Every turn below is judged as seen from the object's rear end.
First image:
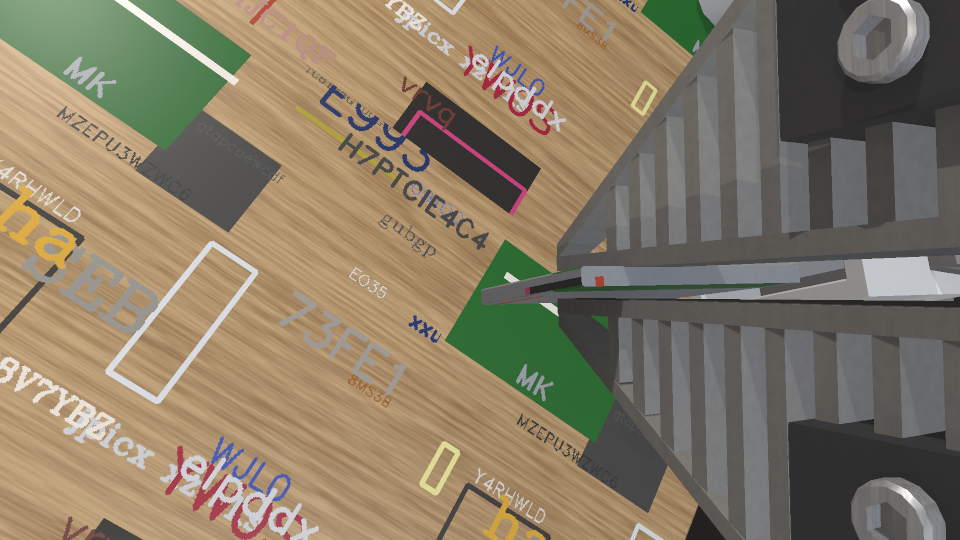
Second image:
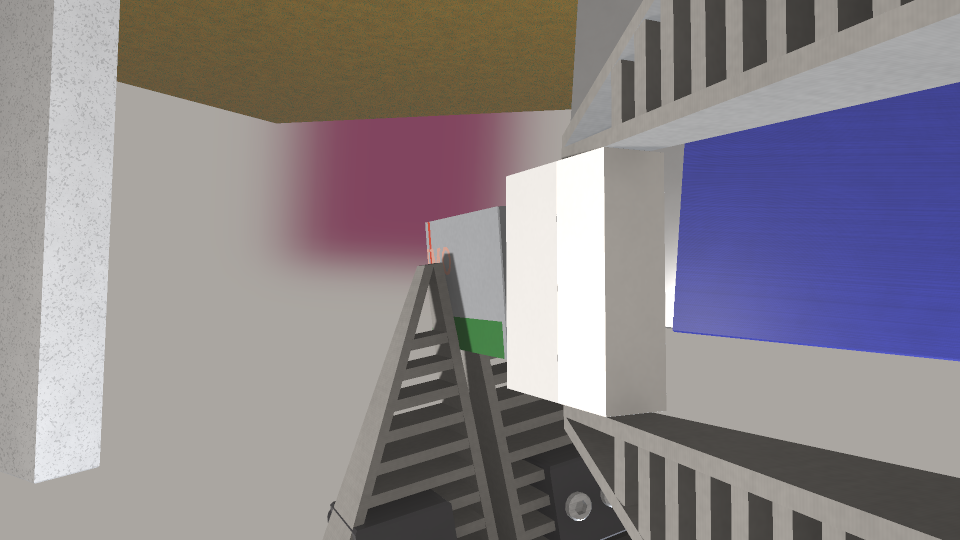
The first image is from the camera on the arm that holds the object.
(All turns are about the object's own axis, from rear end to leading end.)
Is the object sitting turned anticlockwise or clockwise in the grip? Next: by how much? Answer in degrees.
anticlockwise, 5.5°
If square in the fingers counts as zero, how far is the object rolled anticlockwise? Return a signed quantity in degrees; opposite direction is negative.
5.5
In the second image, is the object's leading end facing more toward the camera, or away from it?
toward
